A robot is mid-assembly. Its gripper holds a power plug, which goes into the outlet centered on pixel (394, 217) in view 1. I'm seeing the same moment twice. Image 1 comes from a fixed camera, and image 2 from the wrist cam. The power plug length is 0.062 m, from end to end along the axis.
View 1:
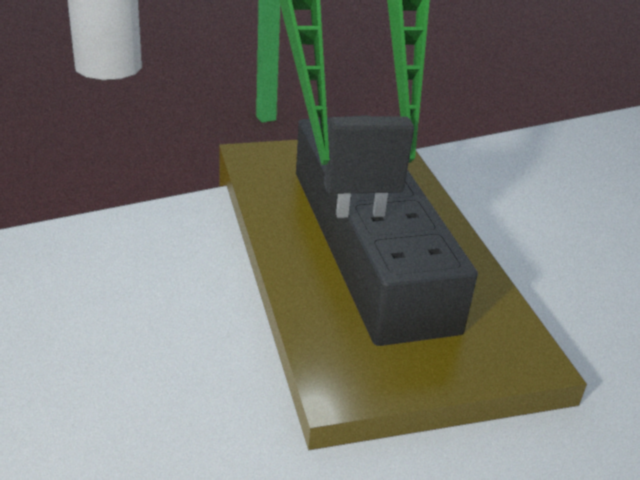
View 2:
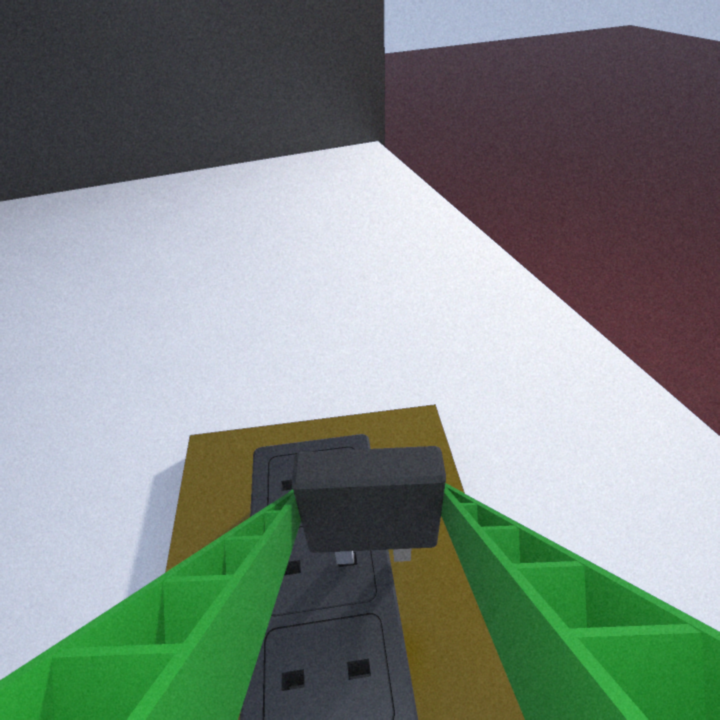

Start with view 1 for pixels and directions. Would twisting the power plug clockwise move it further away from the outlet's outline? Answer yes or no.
Yes
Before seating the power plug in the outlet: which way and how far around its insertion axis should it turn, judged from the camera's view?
counterclockwise 6°
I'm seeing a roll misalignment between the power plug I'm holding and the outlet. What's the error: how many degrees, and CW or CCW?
6° CW
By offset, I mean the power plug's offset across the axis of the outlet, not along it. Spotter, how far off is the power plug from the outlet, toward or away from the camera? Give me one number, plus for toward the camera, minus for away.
+6 mm
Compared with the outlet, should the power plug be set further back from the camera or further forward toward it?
Further back
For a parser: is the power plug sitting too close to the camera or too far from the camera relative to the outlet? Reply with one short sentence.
It is too close to the camera.
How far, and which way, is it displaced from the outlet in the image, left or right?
20 mm left
